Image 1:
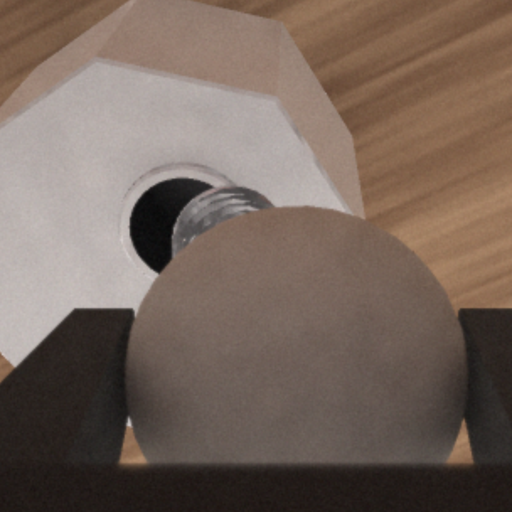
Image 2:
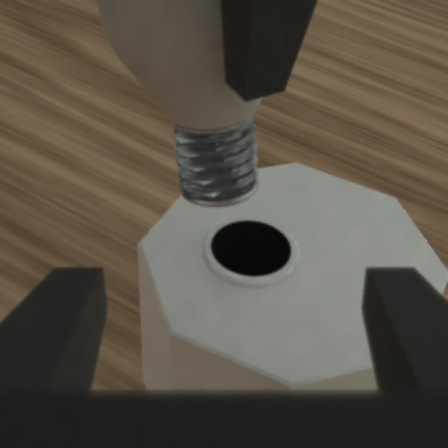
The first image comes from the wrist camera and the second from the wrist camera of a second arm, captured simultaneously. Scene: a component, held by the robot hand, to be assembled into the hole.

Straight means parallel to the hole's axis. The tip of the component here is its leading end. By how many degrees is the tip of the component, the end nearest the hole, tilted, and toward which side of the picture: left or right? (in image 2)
9° to the right

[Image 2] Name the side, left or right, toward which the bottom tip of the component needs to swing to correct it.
left

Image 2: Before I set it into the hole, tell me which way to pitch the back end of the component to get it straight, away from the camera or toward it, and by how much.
Toward the camera by 12°

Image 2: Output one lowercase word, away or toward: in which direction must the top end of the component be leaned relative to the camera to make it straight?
toward

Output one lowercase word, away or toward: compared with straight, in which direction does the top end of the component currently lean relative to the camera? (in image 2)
away

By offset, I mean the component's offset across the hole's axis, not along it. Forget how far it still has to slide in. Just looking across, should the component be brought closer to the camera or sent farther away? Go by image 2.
closer

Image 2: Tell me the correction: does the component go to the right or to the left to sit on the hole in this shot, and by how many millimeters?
To the right, 6.5 millimeters
